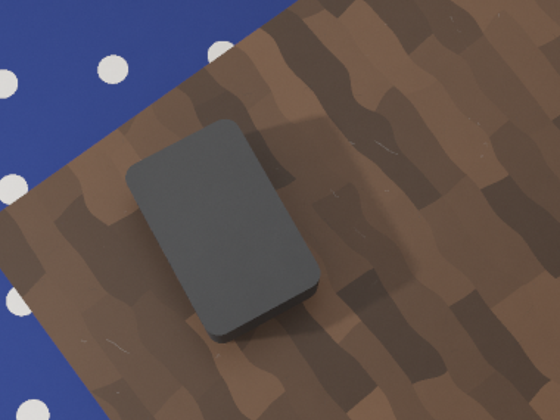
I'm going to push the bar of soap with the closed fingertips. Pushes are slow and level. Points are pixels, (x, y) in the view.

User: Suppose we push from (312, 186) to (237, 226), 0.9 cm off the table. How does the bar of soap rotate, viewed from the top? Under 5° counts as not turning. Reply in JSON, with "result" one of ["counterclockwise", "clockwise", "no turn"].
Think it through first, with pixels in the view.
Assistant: In the view, it goes mostly left.
The center of mass is at (223, 232).
The push's line passes through the center of mass.
Pushing left, through the center of mass, slides it with almost no turn.
Answer: {"result": "no turn"}
